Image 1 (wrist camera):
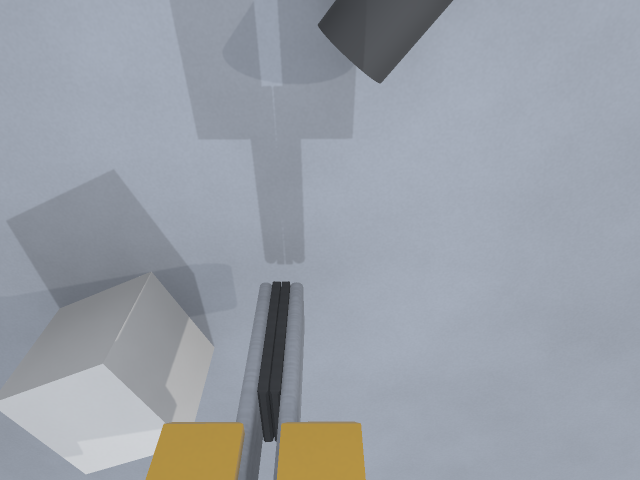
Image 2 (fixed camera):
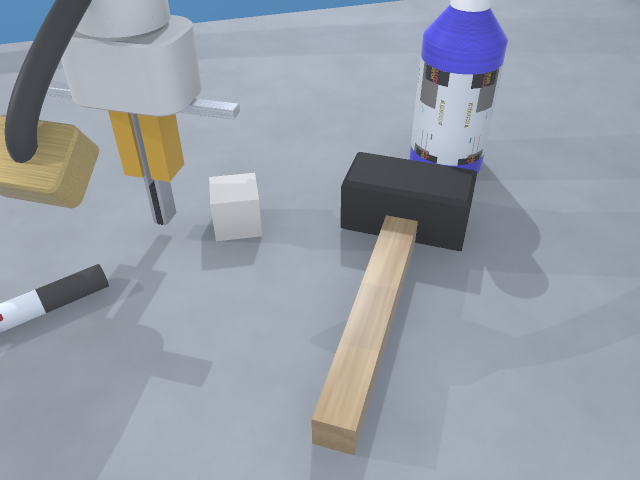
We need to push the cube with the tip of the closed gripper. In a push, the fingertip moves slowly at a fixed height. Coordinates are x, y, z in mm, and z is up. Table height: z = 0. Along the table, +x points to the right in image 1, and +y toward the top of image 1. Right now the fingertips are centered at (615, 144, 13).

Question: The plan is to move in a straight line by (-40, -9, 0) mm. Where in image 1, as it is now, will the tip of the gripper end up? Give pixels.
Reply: (133, 329)

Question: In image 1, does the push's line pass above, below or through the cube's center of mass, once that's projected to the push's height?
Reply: Above it

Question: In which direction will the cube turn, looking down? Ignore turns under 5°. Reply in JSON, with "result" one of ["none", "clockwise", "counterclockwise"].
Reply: {"result": "counterclockwise"}

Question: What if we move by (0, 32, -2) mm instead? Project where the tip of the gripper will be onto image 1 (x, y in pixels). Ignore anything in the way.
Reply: (277, 188)

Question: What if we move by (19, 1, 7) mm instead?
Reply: (360, 322)

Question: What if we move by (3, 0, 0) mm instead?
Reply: (295, 305)

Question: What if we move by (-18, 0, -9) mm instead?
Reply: (218, 283)
